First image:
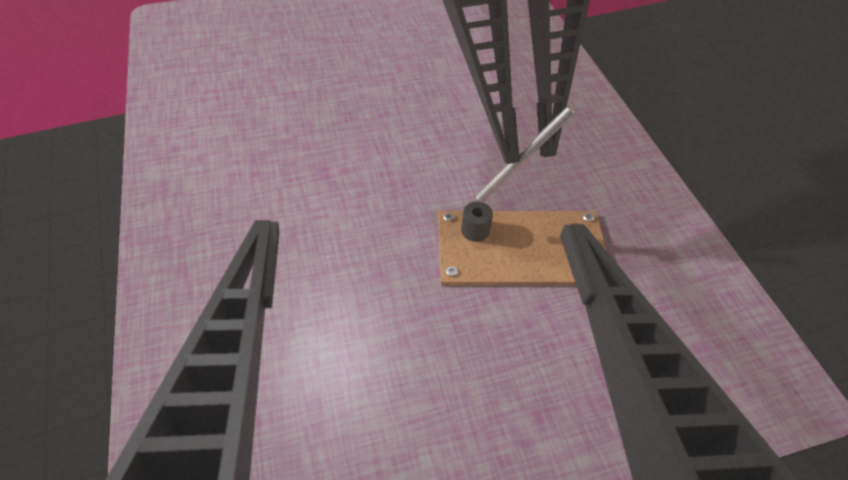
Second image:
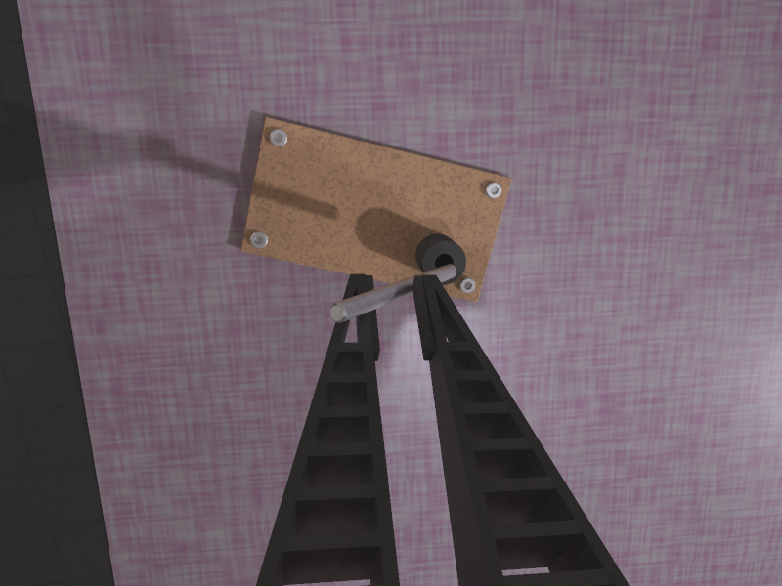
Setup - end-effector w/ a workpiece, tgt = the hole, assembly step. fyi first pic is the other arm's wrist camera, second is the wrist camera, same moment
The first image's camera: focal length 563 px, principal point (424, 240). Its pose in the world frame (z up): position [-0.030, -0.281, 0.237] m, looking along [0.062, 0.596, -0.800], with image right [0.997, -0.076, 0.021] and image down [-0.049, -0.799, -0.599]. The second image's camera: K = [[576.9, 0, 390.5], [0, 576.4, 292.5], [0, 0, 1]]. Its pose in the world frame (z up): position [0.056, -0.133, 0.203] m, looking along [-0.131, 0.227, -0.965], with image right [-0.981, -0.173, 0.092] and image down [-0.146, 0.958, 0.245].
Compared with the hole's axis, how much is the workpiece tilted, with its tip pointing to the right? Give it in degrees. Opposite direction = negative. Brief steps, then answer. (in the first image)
Tip at (478, 199)
50 mm back along its center line: (550, 129)
If it were straight, that would be at (490, 121)
The difference has a component of 62.0 px to the right
At about 2.34 px/mm, that's 62.0 / 2.34 = 26.5 mm
Its tail end leans asin(26.5 / 50) = 32° that way, so its tip points to the left
Final answer: -32

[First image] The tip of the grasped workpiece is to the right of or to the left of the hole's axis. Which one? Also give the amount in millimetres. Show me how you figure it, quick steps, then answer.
Tip at (478, 199), hole at (478, 212)
Gap along the axis ≈ 9.1 mm
Pushed straight in, it lands at (477, 211)
Its miss has a component of 1.2 px to the left
Scale that way ≈ 1.99 px/mm
Offset = 1.2 / 1.99 = 0.6 mm
Final answer: left, 0.6 mm

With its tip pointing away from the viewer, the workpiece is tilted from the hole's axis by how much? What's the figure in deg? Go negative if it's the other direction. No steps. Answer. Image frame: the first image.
-14

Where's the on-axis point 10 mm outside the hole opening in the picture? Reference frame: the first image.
(480, 199)

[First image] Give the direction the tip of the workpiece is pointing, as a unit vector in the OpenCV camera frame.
[-0.57, 0.57, 0.59]

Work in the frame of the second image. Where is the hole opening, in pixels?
(444, 263)

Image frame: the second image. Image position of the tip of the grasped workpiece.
(450, 270)

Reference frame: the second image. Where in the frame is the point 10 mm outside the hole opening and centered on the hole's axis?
(450, 269)

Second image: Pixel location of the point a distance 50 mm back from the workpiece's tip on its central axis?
(367, 301)

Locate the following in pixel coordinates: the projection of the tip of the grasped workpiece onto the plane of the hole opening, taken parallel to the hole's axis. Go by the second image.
(445, 265)
